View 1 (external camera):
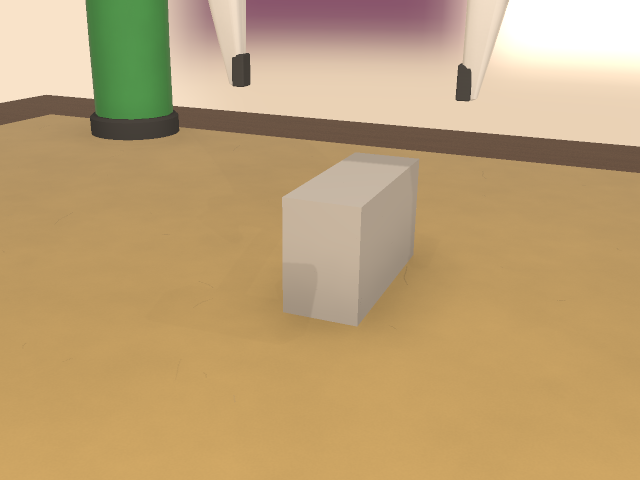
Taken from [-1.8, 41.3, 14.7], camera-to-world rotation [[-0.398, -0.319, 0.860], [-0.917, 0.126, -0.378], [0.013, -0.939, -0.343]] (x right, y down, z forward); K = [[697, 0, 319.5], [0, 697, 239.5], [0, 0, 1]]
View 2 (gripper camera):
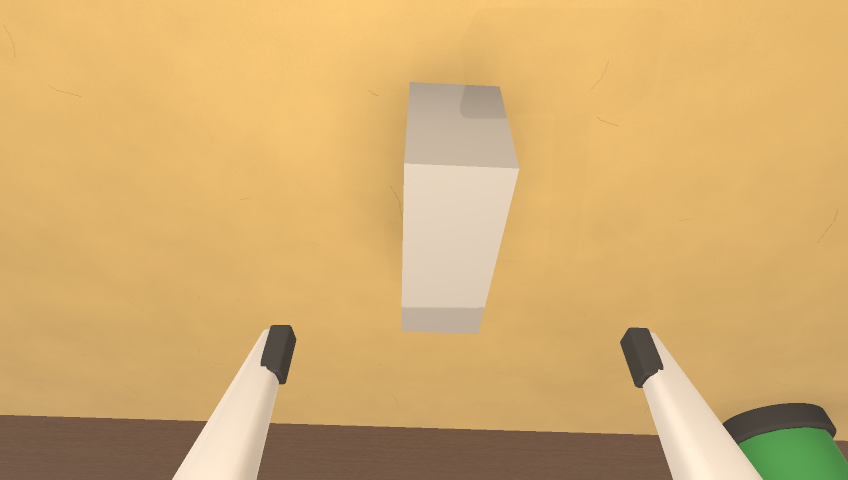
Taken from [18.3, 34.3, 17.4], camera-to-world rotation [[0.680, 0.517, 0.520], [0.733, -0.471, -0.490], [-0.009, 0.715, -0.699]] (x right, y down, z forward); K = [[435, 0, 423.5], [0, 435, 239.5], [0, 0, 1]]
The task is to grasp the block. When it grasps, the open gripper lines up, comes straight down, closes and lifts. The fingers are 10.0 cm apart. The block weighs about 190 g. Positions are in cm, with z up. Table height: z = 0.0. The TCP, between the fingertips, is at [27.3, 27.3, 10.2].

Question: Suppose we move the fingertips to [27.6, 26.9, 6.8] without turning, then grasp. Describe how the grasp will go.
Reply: The fingers miss it, and close on air.
